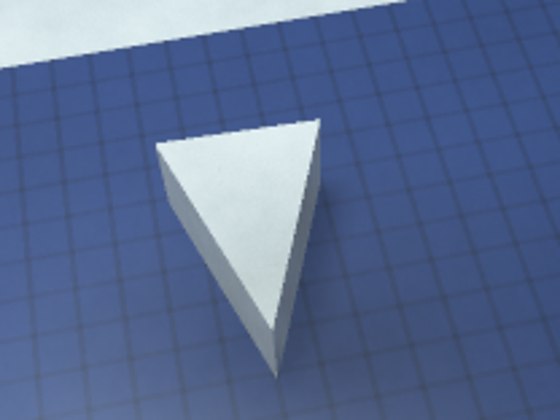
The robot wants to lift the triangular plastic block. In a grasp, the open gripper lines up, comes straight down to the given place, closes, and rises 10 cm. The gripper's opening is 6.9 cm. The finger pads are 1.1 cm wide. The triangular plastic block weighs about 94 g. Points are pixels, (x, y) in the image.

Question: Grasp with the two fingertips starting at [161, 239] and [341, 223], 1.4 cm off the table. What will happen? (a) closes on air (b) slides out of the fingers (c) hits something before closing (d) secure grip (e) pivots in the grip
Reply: d
